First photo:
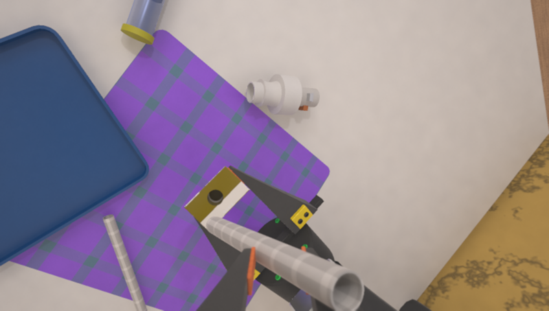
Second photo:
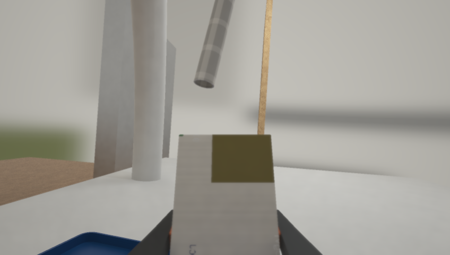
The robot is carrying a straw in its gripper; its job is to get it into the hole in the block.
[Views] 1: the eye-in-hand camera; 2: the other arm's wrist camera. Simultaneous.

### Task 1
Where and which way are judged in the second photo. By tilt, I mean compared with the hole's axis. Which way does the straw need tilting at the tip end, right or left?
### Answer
Right
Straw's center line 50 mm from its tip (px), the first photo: (247, 241)
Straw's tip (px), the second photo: (203, 84)
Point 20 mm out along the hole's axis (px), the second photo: (223, 103)
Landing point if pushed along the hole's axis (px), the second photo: (201, 136)

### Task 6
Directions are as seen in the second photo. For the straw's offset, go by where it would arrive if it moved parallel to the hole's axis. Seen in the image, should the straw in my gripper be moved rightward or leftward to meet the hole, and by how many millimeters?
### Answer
Rightward, 9.3 mm

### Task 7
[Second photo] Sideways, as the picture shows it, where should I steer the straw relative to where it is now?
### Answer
Further right
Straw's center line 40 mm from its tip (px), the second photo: (223, 6)
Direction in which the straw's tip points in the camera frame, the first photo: [-0.44, 0.07, 0.90]
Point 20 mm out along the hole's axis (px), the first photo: (214, 200)

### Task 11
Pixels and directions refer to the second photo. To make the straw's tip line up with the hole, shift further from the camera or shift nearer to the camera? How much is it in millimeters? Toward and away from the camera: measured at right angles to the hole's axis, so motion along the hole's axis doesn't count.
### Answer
Further, 8.5 mm

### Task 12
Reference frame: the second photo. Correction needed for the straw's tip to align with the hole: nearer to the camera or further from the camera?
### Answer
Further
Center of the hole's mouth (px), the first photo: (215, 197)
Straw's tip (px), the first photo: (214, 224)
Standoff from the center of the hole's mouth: 24.9 mm
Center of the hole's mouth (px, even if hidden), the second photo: (223, 144)

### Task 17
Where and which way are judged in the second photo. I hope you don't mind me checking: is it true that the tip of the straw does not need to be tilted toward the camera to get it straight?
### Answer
No

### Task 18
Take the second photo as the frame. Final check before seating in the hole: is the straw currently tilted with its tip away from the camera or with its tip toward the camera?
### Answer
It is tilted with its tip 11° away from the camera.
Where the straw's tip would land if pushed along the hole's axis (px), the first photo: (215, 217)

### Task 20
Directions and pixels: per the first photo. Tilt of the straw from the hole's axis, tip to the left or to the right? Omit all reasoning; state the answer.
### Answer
Left

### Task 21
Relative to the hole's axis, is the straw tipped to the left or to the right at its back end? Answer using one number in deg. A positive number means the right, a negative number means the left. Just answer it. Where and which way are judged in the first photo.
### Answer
16

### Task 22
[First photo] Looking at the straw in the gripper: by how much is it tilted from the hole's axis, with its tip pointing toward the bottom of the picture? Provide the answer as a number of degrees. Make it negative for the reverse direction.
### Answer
2

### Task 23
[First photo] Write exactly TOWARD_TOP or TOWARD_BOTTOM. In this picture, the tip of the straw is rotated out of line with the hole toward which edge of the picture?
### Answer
TOWARD_BOTTOM
